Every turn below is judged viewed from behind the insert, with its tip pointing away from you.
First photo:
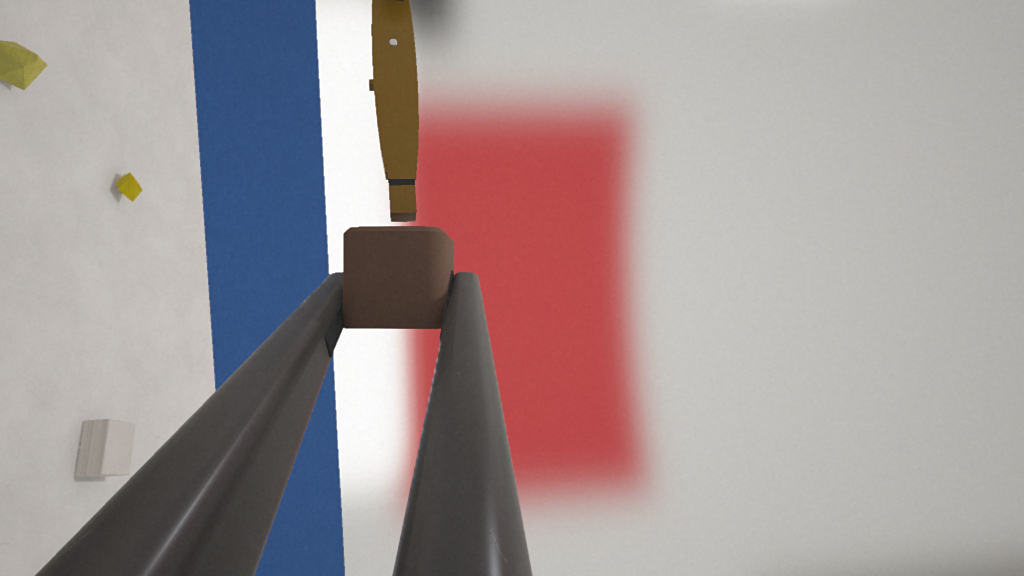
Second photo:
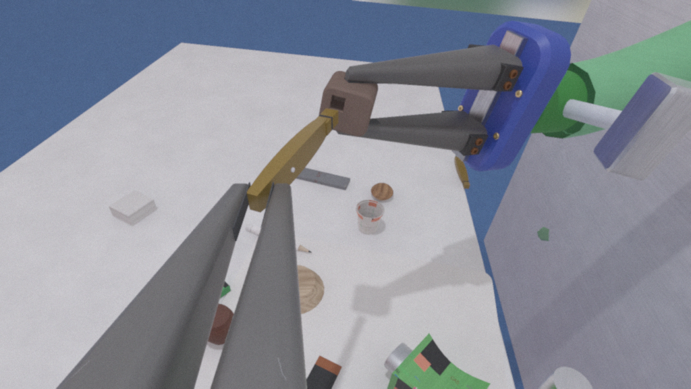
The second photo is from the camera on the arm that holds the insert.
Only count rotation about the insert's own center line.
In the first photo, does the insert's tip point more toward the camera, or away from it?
Toward
